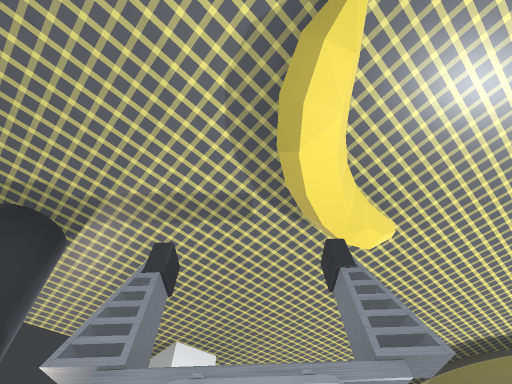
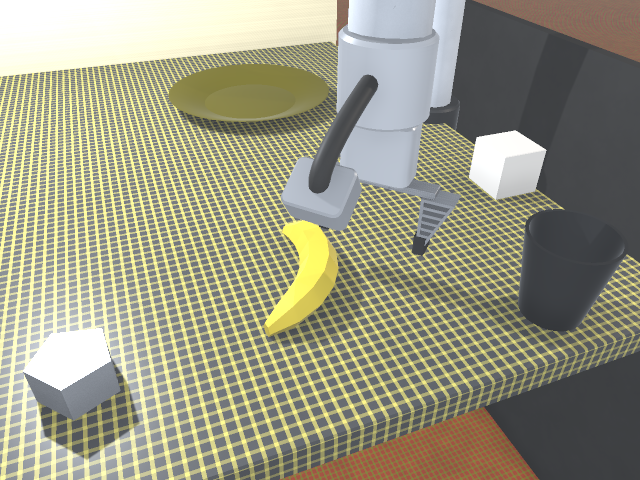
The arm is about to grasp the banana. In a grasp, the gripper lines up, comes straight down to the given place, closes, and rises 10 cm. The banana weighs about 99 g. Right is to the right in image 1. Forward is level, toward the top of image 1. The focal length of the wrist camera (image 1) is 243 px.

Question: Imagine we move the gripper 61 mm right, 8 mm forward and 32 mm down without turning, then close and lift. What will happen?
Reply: It's held firmly, and lifts cleanly.

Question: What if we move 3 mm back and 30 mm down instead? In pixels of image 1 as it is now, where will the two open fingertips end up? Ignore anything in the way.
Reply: [189, 222] and [310, 220]
